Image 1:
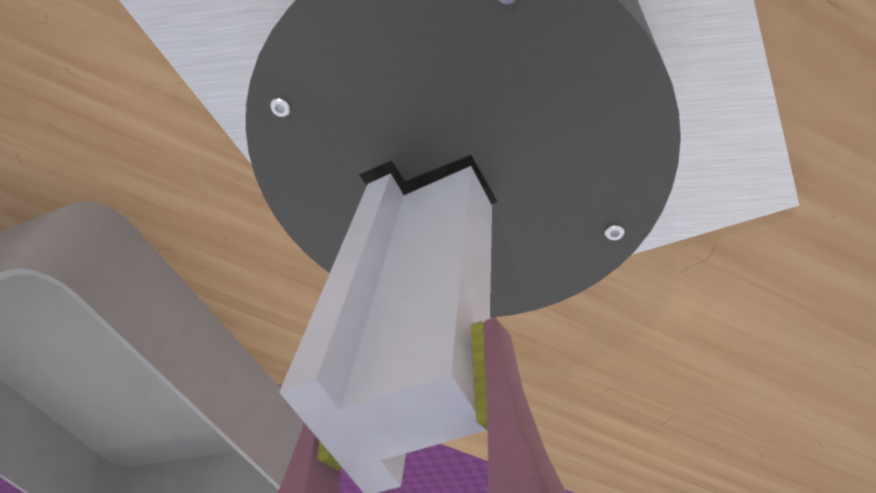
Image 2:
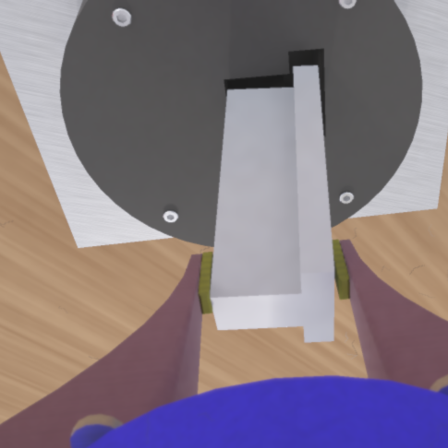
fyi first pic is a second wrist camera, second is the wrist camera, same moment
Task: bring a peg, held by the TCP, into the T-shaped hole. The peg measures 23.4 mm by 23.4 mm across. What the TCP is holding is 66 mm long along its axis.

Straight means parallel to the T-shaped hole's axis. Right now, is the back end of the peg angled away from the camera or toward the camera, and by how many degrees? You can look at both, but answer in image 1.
Toward the camera, 8.6 degrees

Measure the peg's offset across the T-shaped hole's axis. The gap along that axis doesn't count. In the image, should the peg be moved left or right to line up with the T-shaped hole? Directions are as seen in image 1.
Left

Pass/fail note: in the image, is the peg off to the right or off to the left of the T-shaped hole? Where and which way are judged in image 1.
Off to the right

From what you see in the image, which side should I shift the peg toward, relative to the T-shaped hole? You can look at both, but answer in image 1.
The left
